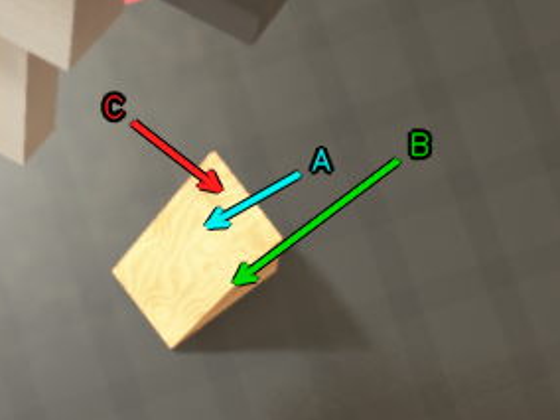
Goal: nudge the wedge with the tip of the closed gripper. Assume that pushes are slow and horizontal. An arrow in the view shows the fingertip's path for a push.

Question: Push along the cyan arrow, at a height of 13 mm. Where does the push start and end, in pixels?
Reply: From (297, 174) to (209, 225)

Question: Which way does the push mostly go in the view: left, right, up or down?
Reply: left

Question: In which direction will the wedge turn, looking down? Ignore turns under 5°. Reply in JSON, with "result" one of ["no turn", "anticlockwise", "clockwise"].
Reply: {"result": "anticlockwise"}
